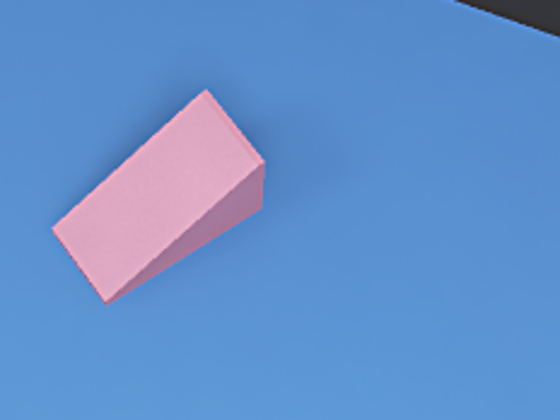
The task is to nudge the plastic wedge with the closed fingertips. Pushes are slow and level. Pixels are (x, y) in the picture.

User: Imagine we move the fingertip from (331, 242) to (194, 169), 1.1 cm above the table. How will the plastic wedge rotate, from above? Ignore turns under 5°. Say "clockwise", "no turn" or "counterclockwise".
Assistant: counterclockwise
